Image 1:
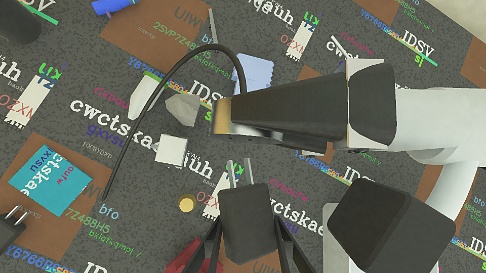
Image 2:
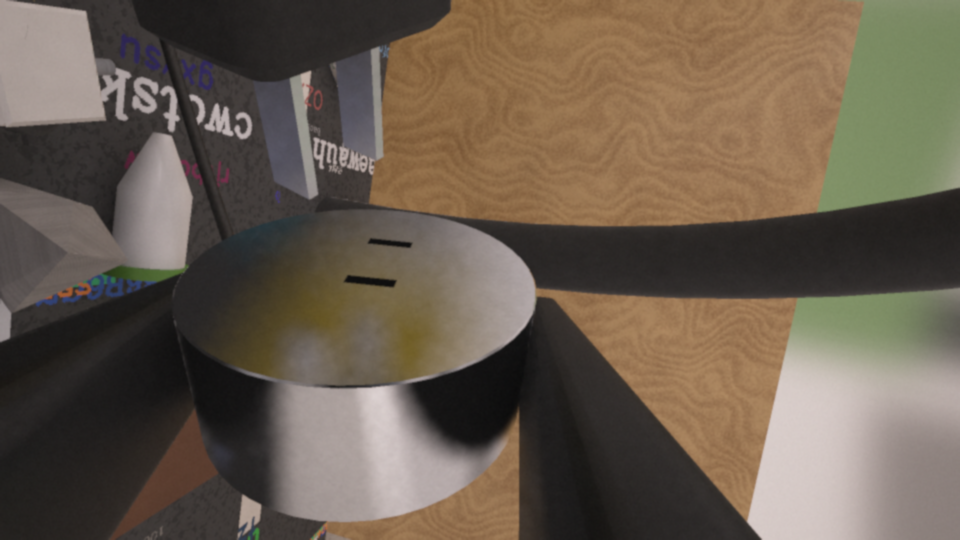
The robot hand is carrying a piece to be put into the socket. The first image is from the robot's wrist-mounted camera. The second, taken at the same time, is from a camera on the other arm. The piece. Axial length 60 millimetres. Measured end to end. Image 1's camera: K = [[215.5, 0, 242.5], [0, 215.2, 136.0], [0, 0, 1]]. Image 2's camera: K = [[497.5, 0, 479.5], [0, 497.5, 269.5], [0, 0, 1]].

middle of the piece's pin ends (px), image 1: [237, 159]
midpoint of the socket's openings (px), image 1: [240, 139]
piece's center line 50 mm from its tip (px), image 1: [249, 237]
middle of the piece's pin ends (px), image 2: [332, 170]
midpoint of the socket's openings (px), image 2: [381, 260]
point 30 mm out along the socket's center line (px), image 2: [380, 41]
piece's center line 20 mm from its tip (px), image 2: [313, 15]
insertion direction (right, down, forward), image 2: [-0.09, 0.88, 0.47]
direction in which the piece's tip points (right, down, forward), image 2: [-0.10, 0.74, 0.67]
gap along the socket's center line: 12.9 mm
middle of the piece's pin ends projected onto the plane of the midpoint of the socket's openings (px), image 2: [336, 254]
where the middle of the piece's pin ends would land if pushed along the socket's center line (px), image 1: [239, 140]
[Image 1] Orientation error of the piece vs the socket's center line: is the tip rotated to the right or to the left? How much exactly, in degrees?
left, 14°
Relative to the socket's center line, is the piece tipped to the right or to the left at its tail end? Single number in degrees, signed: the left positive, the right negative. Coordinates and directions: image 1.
-14
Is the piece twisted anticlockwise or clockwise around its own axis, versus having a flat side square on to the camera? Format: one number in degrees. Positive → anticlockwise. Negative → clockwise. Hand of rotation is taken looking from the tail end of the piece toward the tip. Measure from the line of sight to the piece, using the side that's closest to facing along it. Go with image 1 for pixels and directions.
-25
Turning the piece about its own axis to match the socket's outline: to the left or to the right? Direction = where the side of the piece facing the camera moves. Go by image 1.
left
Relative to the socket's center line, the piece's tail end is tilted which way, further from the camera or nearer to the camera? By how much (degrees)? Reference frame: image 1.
nearer, 2°
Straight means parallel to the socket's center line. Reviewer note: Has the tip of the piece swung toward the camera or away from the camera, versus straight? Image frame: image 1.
The tip has swung 2° away from the camera.
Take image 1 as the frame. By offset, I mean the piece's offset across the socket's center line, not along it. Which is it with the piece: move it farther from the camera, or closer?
Move it closer to the camera, 7.0 mm.
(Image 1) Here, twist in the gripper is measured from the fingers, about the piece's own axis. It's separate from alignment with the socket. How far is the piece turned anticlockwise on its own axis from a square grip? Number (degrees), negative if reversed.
-28
